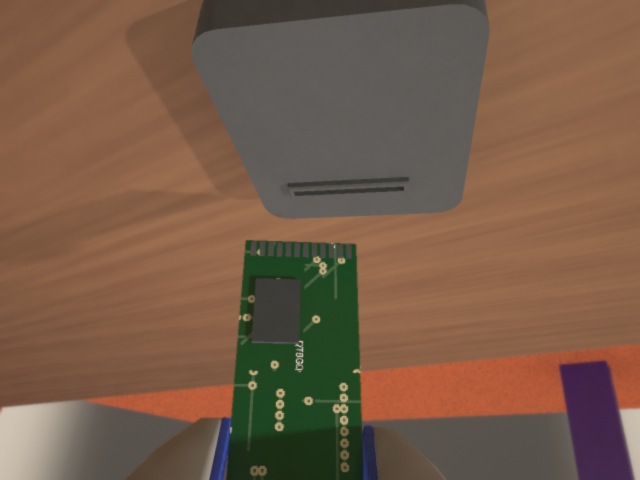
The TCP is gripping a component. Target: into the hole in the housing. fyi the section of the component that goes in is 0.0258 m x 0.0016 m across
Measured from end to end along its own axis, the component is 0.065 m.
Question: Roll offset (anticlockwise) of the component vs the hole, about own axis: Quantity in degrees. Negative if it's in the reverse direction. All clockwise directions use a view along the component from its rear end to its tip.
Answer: -13

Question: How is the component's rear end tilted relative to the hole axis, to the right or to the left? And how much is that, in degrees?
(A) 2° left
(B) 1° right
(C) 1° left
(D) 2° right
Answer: D

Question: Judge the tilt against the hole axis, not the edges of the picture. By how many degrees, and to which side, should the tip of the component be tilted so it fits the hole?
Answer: 2° to the right

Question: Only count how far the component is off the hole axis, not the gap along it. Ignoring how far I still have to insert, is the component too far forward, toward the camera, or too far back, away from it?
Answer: It's too far back.

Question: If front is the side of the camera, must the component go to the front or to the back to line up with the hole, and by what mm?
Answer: To the front, 4.7 mm.

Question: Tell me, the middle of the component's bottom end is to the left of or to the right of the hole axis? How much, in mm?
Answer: left, 10.4 mm

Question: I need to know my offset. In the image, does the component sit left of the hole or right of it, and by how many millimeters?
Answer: Left of it, 10.4 mm
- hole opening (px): [348, 191]
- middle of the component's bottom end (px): [301, 243]
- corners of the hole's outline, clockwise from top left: [293, 191], [403, 186], [403, 190], [295, 196]
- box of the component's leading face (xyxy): [245, 239, 356, 246]
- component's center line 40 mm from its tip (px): [296, 423]
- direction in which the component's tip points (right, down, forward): [0.00, -0.89, 0.46]
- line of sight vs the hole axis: 57°
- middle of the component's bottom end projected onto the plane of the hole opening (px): [304, 199]
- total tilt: 3°
